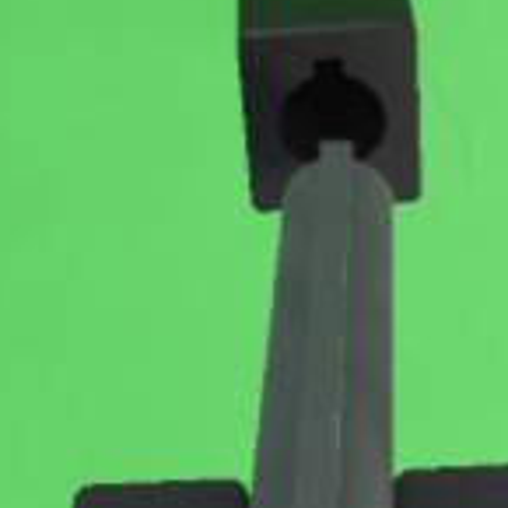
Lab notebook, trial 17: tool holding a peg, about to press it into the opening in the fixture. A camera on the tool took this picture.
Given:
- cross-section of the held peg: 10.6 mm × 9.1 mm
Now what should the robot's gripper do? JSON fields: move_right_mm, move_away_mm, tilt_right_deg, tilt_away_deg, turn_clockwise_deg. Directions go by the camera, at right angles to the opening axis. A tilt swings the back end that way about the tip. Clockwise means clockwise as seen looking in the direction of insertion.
{"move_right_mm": 0.1, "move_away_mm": -3.2, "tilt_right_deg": 5, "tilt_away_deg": -1, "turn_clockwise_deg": -1}
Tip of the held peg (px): [338, 203]
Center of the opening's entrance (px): [332, 122]
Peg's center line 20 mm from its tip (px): [329, 361]
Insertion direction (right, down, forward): [-0.03, -0.49, 0.87]
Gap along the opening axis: 7.8 mm
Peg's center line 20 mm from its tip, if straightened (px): [351, 357]
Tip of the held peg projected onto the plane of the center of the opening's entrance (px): [334, 154]
